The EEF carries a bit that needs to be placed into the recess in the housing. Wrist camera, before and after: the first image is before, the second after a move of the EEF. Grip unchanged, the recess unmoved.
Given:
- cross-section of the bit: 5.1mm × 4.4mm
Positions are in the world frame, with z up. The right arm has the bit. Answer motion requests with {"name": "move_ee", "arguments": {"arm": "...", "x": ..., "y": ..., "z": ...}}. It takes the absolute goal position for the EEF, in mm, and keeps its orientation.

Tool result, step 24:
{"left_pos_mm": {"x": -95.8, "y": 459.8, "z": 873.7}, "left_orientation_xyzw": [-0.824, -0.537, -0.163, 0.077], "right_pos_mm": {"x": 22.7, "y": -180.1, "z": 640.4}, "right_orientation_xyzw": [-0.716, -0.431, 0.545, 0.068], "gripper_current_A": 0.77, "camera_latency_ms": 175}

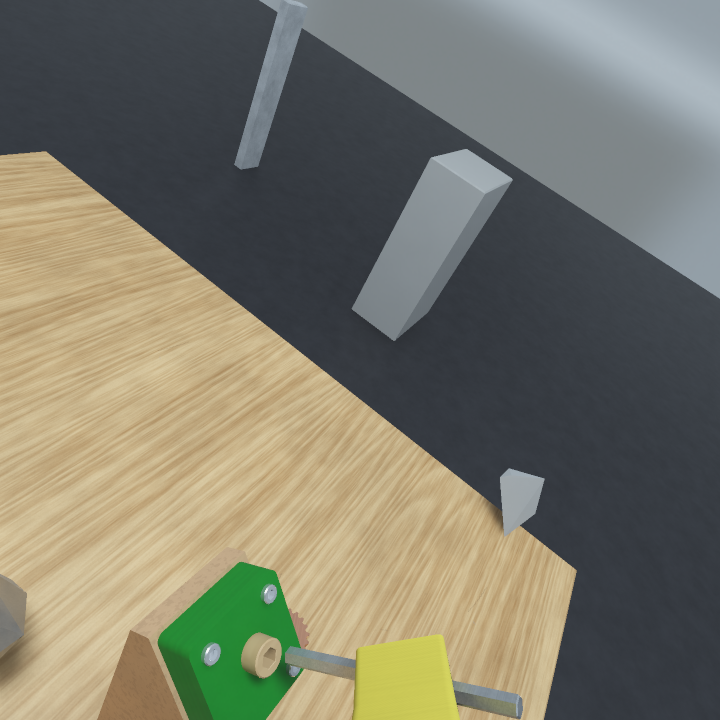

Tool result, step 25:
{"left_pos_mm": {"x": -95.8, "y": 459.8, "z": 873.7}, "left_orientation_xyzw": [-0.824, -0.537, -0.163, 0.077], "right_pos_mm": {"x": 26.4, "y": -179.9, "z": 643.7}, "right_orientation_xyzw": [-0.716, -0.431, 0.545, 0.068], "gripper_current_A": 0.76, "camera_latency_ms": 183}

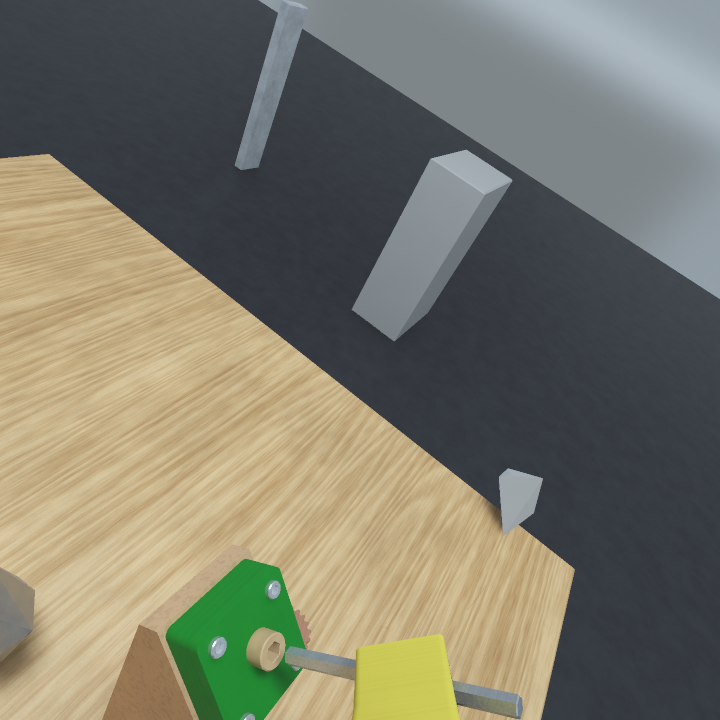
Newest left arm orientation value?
[-0.824, -0.537, -0.163, 0.077]

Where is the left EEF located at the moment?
{"x": -95.8, "y": 459.8, "z": 873.7}
